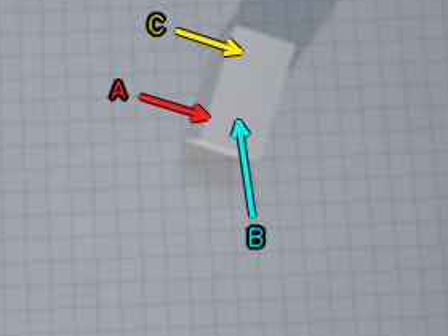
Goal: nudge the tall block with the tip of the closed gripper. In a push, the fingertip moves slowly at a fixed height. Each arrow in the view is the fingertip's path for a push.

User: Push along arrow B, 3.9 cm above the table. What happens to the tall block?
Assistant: It slides along with almost no turn.
